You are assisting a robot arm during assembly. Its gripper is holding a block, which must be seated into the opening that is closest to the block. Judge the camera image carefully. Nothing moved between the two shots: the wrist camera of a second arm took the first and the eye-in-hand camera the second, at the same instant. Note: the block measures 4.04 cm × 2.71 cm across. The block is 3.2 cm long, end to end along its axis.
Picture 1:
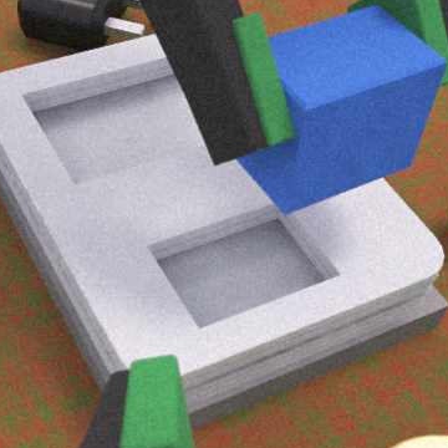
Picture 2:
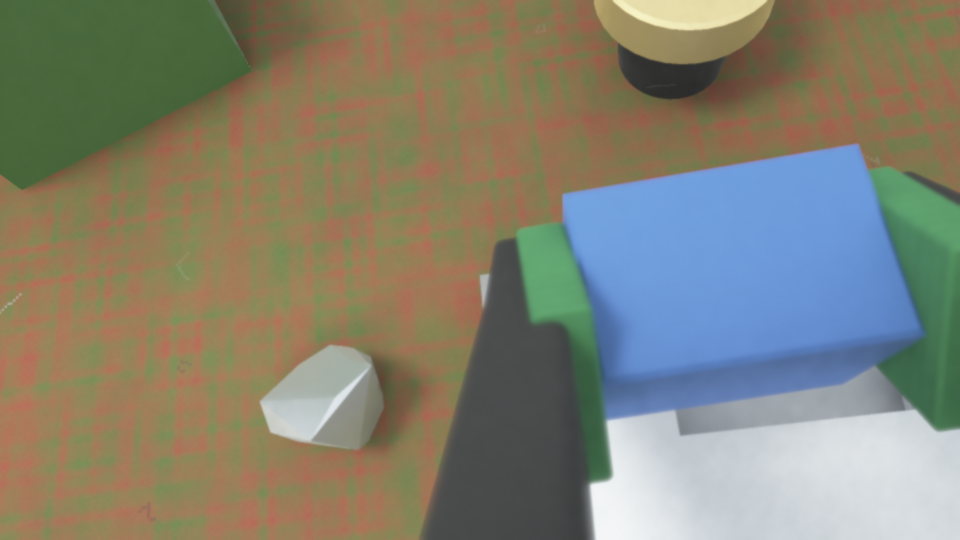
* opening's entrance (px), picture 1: (243, 260)
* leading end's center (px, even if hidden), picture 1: (319, 161)
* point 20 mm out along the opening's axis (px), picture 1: (252, 209)
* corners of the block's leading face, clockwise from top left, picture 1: (232, 155), (349, 114), (405, 168), (285, 214)
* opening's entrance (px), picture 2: (780, 340)
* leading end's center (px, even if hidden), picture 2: (696, 325)
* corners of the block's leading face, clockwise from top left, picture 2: (569, 273), (790, 237), (834, 381), (596, 418)
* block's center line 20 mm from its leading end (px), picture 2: (718, 287)
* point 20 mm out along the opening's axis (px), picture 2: (808, 308)
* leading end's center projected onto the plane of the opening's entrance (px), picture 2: (676, 366)
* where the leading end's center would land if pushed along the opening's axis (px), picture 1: (300, 232)
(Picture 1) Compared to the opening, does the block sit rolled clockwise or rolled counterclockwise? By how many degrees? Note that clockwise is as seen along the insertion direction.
2.2 degrees counterclockwise
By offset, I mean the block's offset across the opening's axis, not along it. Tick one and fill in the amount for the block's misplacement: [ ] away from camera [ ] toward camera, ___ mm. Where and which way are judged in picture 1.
Away from camera, 15.6 mm
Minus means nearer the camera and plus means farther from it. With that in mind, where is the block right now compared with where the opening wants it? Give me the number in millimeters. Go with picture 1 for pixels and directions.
+15.6 mm
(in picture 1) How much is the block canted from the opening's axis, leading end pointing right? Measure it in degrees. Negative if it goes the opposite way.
1.5
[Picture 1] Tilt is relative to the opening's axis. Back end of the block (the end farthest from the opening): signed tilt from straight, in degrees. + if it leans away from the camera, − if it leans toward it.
1.6°
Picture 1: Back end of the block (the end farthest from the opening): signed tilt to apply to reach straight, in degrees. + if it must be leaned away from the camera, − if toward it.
-1.6°
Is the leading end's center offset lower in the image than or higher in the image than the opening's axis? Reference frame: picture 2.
lower
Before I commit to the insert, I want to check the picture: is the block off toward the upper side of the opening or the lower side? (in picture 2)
It's off toward the lower side in the picture.
